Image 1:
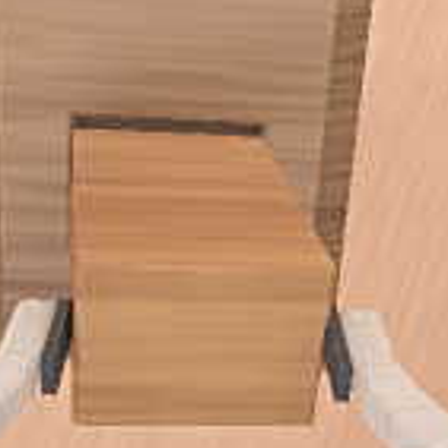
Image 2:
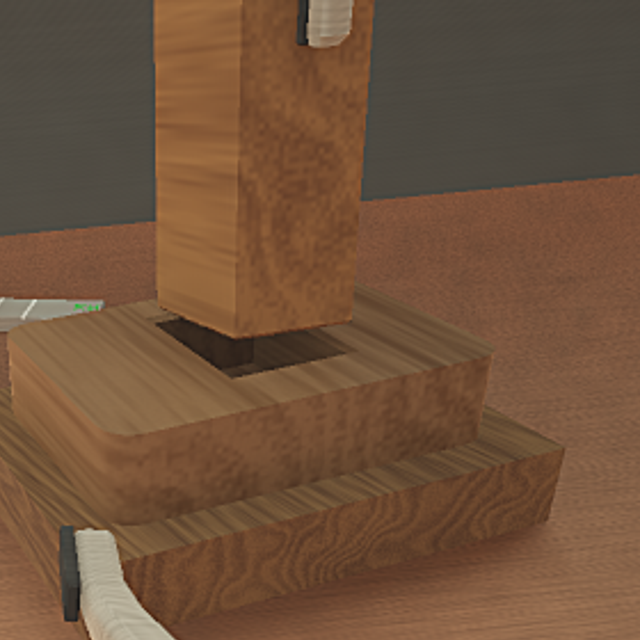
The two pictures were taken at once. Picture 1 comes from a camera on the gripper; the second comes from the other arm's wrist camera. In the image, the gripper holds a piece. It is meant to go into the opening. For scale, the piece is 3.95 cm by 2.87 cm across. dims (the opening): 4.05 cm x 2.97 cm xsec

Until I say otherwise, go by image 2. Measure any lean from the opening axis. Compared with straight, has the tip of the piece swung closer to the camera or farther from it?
closer
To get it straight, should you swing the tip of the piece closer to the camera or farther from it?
farther
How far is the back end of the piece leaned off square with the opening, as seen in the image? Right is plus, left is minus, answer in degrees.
-2°
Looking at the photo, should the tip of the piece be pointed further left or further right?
It should be pointed further left.
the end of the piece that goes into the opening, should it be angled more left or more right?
left
